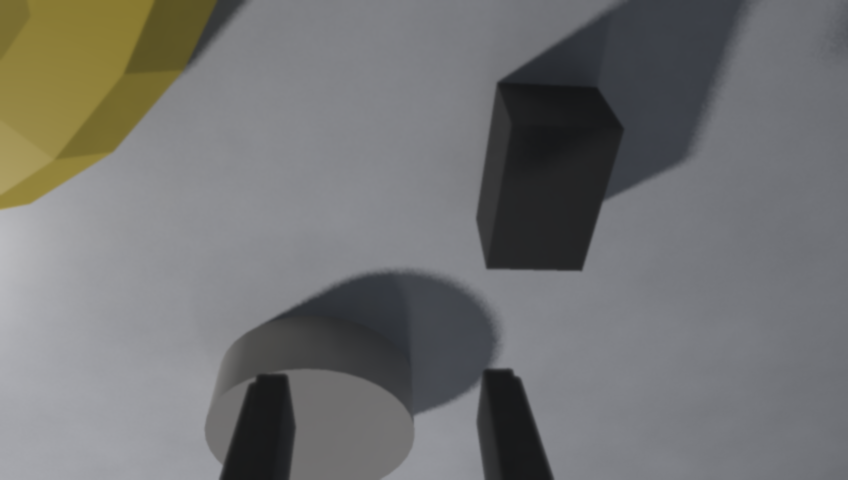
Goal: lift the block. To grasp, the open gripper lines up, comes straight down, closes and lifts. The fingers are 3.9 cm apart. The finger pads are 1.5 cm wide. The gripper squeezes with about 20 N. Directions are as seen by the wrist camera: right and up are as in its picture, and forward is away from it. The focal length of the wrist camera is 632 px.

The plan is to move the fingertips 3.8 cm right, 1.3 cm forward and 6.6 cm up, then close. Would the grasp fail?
No
